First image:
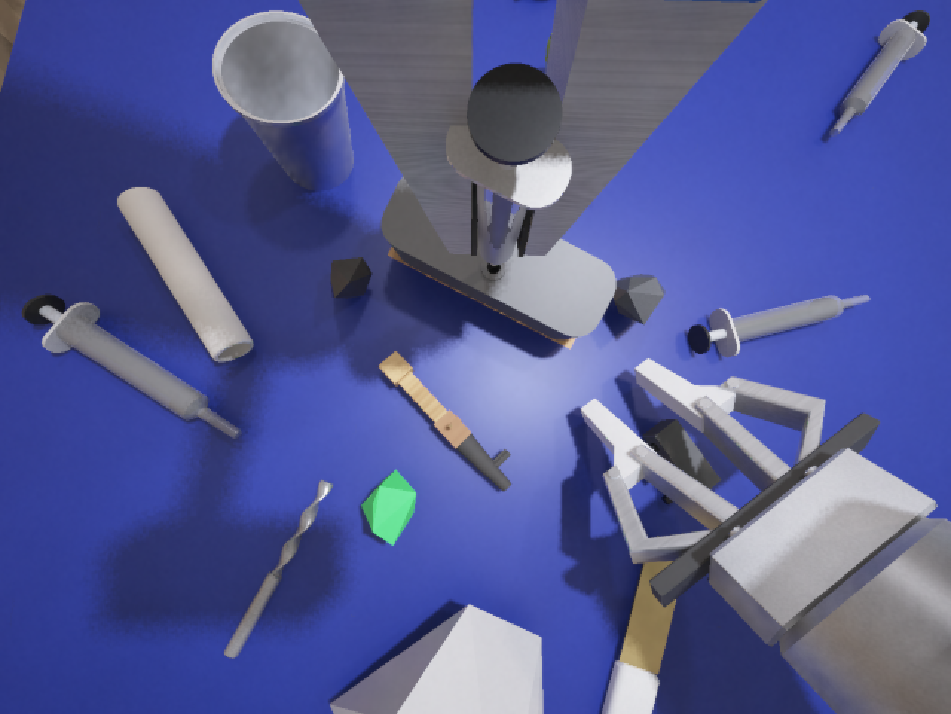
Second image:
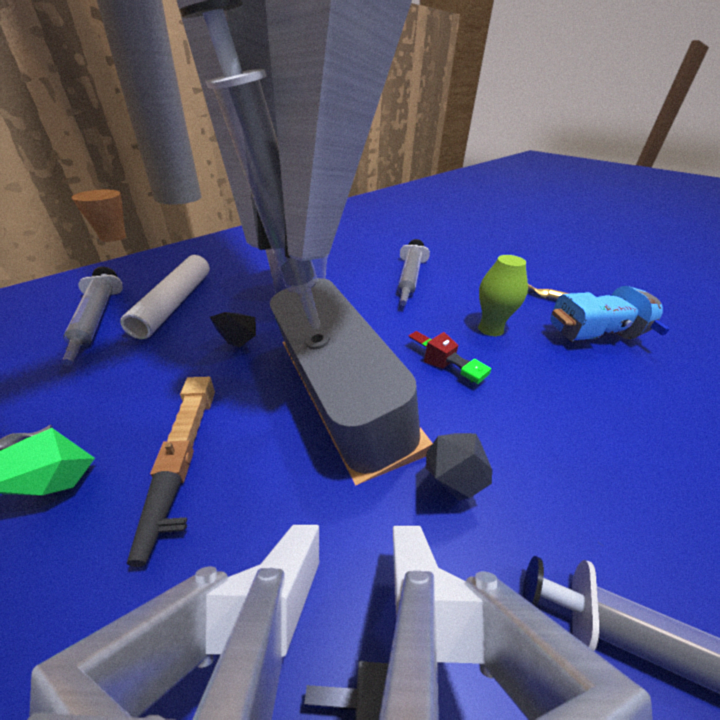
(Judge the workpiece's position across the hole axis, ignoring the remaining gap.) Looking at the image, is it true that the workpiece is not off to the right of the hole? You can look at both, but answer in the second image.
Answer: No
